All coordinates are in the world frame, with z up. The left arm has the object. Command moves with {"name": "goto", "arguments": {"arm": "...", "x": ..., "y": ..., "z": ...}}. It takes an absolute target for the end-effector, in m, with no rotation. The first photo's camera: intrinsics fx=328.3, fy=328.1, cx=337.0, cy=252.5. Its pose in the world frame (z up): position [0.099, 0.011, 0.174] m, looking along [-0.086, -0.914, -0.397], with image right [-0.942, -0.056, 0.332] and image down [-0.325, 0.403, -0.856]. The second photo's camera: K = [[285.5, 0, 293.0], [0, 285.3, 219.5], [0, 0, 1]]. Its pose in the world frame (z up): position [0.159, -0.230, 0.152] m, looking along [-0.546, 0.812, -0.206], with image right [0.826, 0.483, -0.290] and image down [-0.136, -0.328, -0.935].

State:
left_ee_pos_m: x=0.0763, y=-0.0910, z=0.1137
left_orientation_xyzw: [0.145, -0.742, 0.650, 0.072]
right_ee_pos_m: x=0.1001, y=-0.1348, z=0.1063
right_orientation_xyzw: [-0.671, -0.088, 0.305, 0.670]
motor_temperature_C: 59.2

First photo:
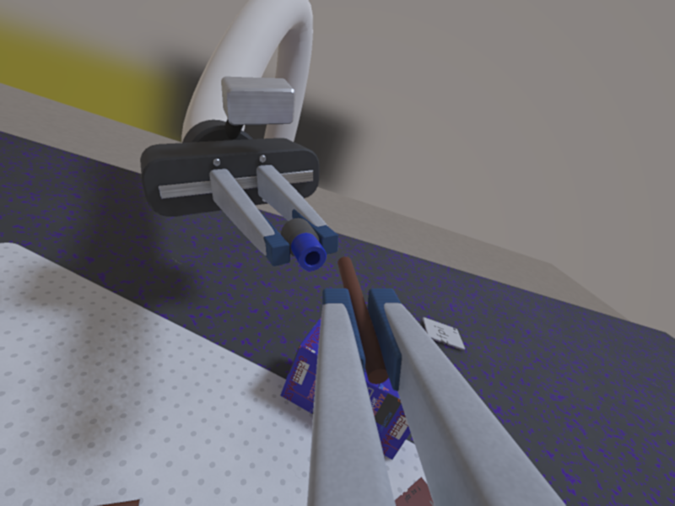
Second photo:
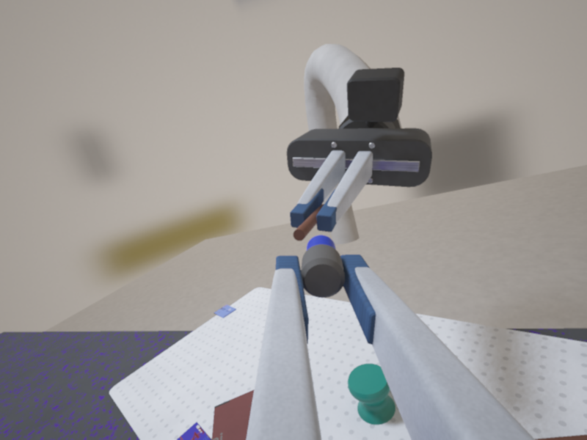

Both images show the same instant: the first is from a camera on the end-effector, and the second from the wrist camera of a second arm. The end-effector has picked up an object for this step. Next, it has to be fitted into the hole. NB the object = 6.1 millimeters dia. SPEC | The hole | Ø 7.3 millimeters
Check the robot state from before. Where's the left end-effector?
x=0.0763, y=-0.0910, z=0.1137
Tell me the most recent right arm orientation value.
[-0.671, -0.088, 0.305, 0.670]
